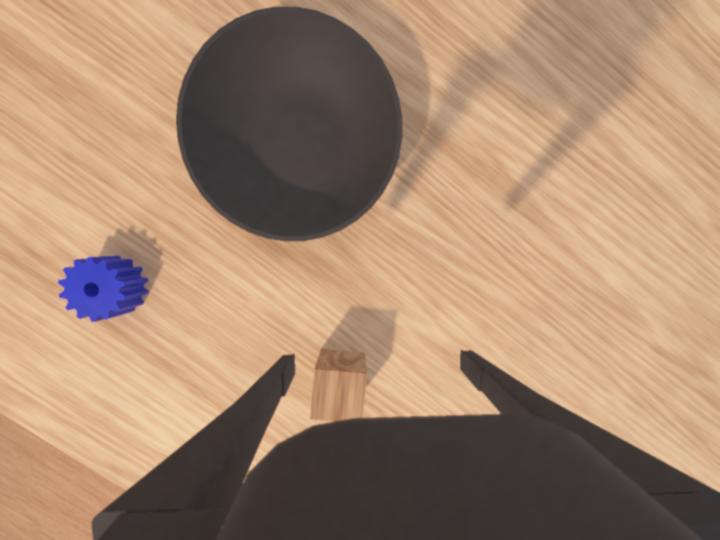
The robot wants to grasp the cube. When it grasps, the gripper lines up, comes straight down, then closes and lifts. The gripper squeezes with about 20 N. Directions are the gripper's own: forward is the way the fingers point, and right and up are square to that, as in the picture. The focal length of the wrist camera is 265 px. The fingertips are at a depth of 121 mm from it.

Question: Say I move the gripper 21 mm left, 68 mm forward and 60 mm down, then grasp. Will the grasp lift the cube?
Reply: Yes.

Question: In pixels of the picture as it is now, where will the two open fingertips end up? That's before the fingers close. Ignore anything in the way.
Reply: [290, 402] and [393, 399]

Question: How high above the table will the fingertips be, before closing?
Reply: 11 mm

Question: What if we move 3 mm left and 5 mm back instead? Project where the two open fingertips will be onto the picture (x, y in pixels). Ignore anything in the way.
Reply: [285, 368] and [456, 364]

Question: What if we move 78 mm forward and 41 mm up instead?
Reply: [316, 261] and [418, 260]

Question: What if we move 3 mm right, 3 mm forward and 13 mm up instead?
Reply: [302, 332] and [463, 329]

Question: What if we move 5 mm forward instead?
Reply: [297, 359] and [456, 355]

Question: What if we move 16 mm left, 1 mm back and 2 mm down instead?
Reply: [259, 370] and [425, 366]

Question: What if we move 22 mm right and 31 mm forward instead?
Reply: [345, 338] and [475, 335]

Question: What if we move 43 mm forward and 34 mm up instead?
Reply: [308, 276] and [433, 274]
